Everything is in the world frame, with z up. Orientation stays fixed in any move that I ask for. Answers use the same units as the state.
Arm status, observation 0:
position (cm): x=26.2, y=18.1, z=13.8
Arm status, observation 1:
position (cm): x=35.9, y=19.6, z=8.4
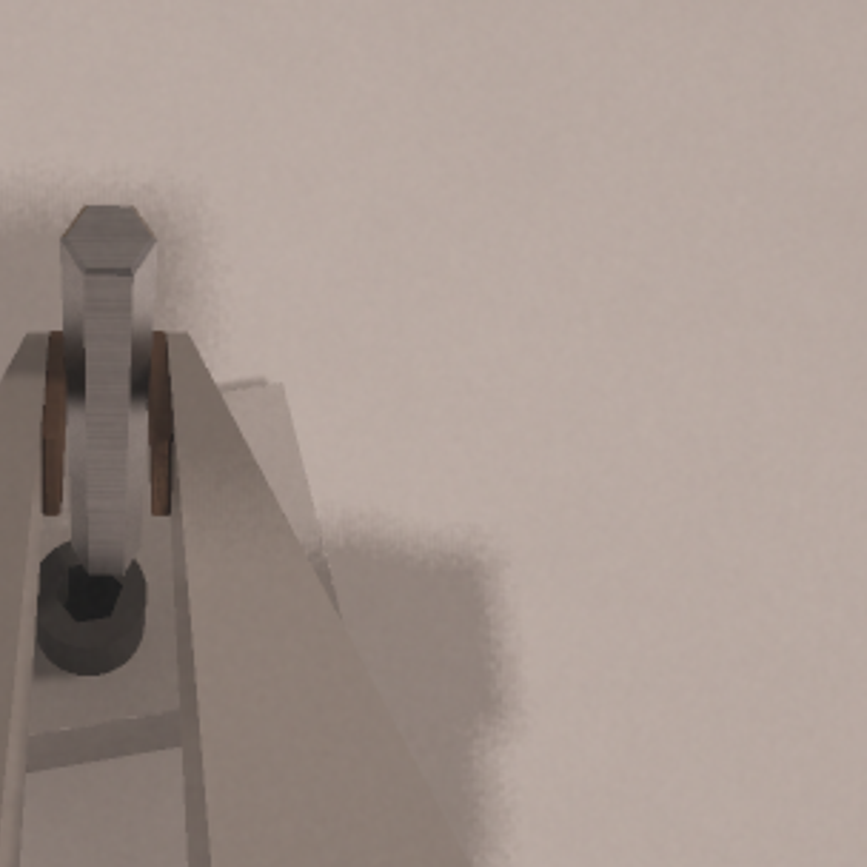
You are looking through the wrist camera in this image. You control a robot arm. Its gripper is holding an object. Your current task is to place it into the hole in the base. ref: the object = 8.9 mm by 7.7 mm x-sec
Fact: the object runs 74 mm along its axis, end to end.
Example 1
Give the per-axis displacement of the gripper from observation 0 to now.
x=9.7, y=1.5, z=-5.4
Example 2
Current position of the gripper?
x=35.9, y=19.6, z=8.4
